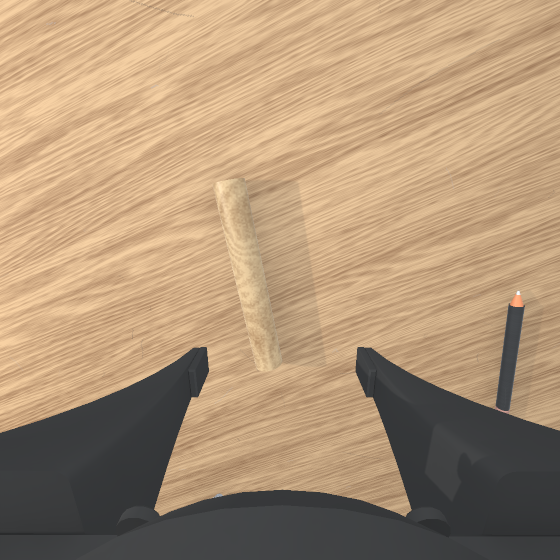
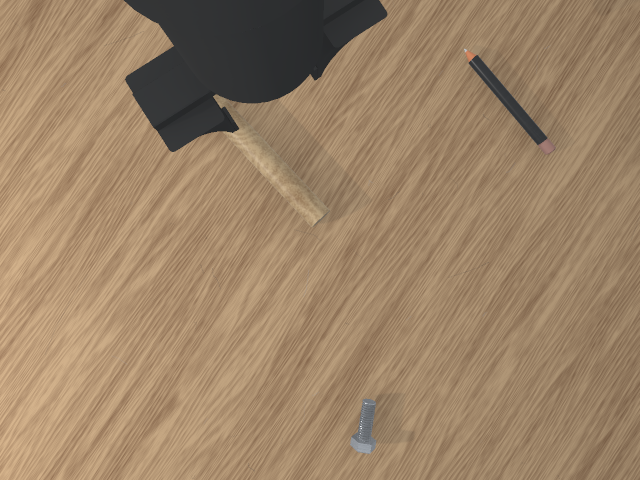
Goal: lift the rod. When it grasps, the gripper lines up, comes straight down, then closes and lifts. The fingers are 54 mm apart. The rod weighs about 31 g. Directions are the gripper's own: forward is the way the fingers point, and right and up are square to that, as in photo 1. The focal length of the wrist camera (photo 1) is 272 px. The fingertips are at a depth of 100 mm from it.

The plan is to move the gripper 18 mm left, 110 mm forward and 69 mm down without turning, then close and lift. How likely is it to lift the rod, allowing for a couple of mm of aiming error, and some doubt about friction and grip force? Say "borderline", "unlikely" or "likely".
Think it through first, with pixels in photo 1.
Open fingertips: (227, 357) and (293, 357)
Their height above the table: 5 mm
Way in: clear.
The fingers overlap it by 17 mm from their tips.
Width at the pads: 22 mm
Once gripped, the pads press on it head-on.
Weight: about 31 g
Center of mass: (250, 281), 68 mm horizontally from the middle of where it's gripped
The pads can hold that.
Answer: likely

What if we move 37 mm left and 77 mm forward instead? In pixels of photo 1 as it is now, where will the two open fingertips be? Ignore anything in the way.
(181, 291) and (266, 291)

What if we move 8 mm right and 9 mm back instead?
(226, 373) and (387, 373)

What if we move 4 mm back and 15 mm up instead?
(202, 325) and (362, 325)

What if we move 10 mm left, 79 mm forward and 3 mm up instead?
(223, 285) and (307, 285)
